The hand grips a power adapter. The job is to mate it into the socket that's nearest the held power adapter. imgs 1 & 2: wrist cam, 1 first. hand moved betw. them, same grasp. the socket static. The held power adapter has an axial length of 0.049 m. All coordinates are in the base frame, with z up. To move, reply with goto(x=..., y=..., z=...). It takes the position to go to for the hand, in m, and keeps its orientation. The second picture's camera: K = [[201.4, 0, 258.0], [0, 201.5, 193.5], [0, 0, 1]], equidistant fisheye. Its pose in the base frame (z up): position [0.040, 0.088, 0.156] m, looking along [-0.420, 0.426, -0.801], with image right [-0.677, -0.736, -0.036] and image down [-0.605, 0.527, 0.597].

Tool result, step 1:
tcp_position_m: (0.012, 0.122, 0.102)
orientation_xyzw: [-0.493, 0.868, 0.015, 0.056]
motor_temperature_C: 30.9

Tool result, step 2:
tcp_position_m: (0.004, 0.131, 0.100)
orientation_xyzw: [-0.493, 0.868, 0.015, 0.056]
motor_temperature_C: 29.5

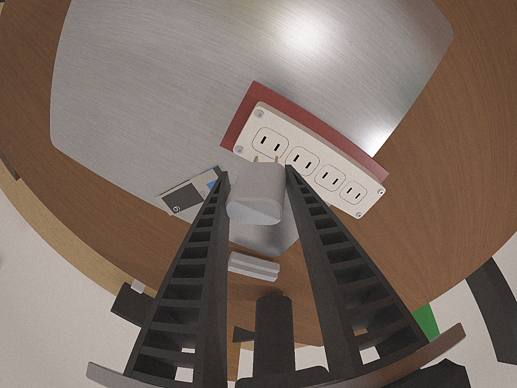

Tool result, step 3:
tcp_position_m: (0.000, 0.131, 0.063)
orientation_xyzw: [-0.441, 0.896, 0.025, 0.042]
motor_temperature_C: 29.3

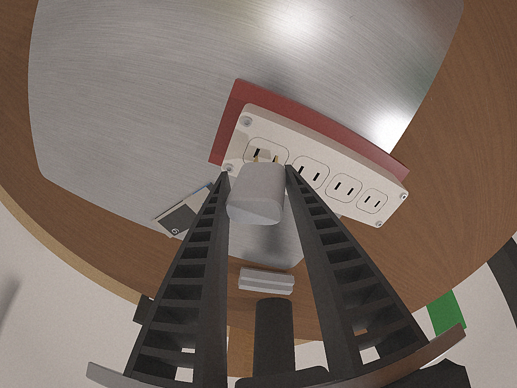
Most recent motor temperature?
29.3 C
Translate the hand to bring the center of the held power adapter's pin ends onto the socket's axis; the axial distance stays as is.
goto(x=0.001, y=0.131, z=0.063)
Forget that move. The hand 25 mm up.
goto(x=0.000, y=0.131, z=0.088)
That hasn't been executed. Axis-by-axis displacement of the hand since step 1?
(-0.012, 0.009, -0.039)
